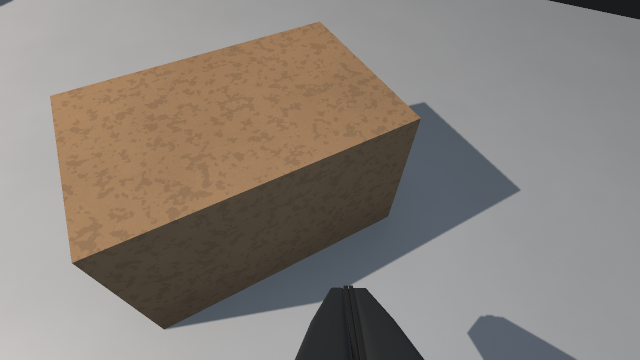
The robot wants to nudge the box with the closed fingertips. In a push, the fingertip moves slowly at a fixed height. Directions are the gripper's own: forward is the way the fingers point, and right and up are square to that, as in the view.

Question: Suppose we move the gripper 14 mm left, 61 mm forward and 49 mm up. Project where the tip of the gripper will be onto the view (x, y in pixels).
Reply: (308, 124)

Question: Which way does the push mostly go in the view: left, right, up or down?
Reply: up

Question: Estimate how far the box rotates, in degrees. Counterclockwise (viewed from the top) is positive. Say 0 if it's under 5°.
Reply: 19
